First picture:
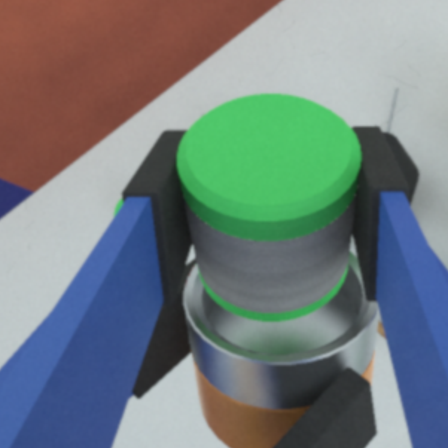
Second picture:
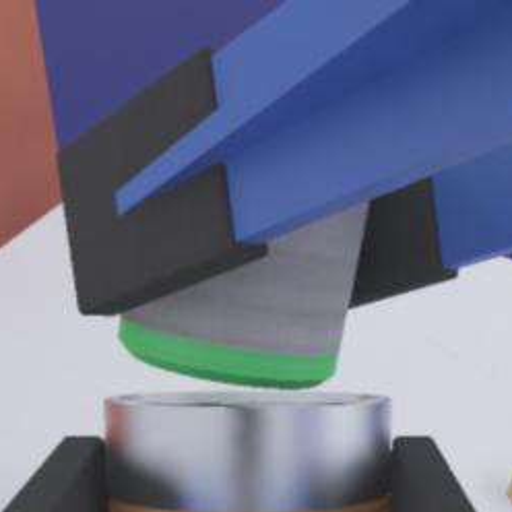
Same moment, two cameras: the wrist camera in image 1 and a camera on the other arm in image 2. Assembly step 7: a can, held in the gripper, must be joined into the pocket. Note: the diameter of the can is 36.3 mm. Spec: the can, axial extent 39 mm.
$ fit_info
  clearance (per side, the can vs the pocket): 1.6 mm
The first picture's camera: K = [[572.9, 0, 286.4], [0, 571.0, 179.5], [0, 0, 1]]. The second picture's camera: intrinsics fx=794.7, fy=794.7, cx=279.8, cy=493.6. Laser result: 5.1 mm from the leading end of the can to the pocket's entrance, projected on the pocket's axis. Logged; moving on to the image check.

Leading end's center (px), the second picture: (226, 365)
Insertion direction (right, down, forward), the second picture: [0.00, 0.99, 0.17]

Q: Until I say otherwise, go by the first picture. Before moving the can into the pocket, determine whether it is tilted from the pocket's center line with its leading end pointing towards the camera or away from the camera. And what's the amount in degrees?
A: Away, 13°

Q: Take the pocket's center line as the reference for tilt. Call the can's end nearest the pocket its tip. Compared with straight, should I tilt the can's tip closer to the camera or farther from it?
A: Closer to the camera.
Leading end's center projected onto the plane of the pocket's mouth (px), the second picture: (226, 396)
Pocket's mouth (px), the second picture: (248, 396)
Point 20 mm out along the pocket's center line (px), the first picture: (280, 219)
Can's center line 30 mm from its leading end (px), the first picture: (270, 174)
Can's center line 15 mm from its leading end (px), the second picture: (240, 273)
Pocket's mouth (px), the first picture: (282, 284)
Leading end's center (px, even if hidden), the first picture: (273, 260)
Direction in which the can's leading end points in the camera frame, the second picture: [-0.17, 0.93, 0.31]

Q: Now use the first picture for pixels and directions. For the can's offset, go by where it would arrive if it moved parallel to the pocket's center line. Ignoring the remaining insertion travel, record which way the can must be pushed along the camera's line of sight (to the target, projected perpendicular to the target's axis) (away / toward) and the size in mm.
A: Toward, 3.2 mm

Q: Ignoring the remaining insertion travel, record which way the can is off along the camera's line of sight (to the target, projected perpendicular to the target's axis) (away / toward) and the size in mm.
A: Away, 3.2 mm
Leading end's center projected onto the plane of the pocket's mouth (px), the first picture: (273, 275)

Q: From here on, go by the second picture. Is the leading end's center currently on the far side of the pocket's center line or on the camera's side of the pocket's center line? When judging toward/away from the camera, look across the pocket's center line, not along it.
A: Far side
